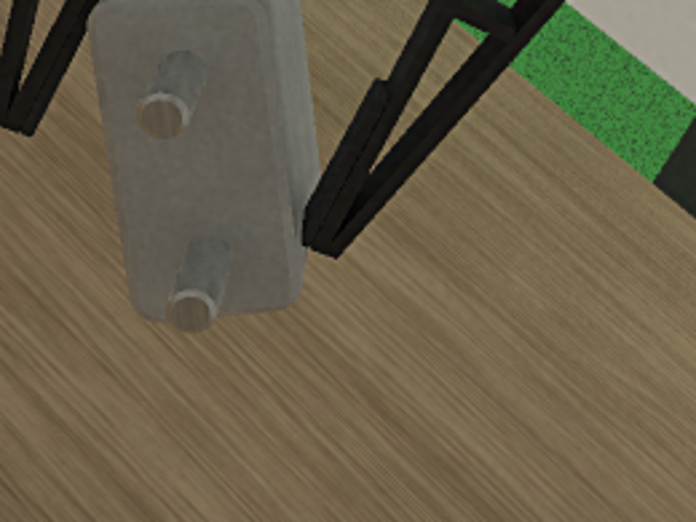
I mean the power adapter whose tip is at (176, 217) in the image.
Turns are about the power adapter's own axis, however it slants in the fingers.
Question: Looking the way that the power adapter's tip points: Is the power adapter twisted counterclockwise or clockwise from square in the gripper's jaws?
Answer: Clockwise
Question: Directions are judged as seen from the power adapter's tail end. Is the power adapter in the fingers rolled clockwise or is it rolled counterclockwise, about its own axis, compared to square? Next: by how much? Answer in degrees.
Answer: 31° clockwise
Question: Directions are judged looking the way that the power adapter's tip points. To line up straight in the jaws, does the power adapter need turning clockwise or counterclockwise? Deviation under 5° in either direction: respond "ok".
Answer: Counterclockwise
